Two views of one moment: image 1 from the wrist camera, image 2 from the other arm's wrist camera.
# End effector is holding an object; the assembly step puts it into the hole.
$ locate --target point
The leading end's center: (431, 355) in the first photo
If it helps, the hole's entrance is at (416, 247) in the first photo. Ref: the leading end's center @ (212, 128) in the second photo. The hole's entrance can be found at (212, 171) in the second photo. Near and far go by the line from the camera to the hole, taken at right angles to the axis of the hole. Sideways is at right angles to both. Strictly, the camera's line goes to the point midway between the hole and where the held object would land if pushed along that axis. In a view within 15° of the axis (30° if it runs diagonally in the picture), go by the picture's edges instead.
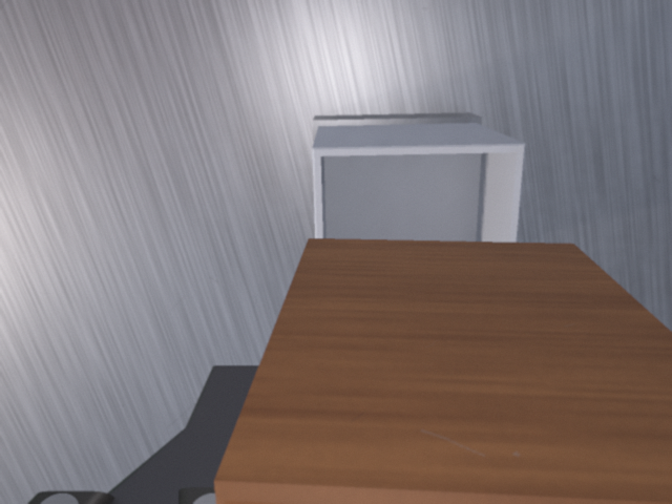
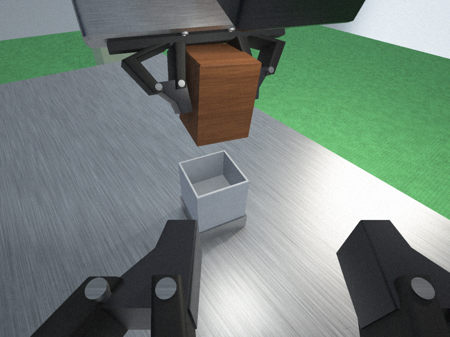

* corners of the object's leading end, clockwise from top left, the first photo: (314, 241), (566, 246), (537, 457), (316, 447)
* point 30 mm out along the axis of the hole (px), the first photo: (437, 295)
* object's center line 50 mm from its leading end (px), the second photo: (217, 66)
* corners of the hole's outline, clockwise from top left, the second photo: (180, 163), (223, 151), (246, 180), (198, 196)
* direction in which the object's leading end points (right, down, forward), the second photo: [-0.10, 0.76, 0.64]
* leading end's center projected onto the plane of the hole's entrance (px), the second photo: (212, 166)
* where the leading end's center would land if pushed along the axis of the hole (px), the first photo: (403, 270)
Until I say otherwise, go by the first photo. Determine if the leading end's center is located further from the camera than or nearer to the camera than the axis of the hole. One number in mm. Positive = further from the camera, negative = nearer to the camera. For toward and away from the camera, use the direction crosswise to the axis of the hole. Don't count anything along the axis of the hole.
+5
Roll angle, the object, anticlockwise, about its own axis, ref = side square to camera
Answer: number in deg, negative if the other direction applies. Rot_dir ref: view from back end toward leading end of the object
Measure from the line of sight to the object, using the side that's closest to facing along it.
-13
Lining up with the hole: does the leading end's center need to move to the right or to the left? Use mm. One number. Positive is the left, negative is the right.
-5
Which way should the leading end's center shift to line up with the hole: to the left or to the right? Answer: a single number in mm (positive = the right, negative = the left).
+5
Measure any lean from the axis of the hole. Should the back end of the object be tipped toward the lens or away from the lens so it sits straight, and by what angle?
Away from the lens, 2°
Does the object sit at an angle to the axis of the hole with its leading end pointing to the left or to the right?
right
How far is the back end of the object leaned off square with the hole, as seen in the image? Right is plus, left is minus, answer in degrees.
-4°
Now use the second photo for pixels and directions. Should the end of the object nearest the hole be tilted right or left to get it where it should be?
right
